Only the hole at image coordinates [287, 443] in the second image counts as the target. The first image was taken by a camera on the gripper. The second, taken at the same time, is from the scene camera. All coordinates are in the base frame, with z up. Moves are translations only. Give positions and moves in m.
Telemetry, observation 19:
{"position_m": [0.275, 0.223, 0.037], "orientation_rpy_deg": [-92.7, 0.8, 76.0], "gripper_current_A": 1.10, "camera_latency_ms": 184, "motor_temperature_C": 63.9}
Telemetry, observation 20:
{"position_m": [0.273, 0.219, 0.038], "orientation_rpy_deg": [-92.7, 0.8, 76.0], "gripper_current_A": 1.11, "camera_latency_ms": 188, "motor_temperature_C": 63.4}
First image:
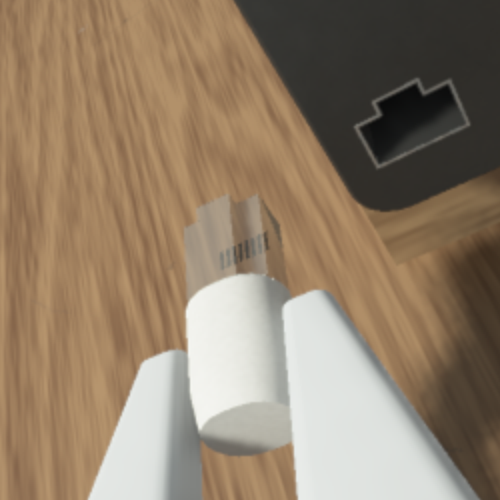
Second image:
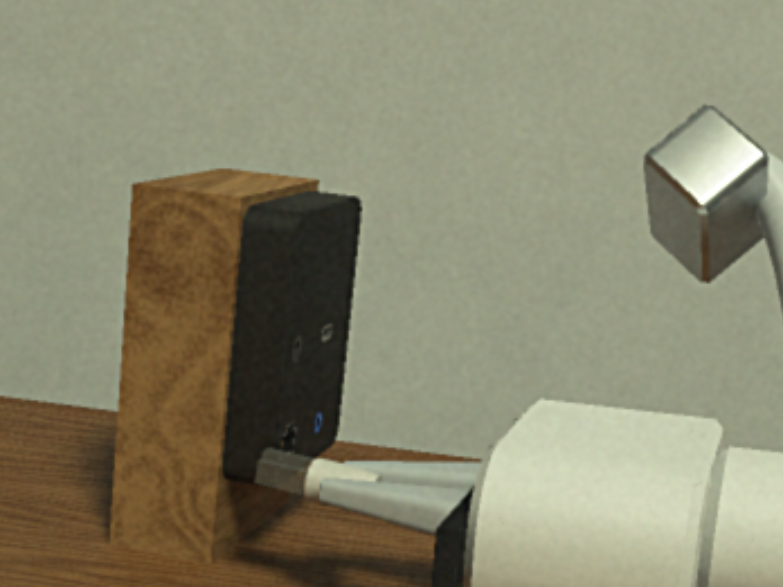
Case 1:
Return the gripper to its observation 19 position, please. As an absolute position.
[0.275, 0.223, 0.037]
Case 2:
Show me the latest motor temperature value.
63.4 C
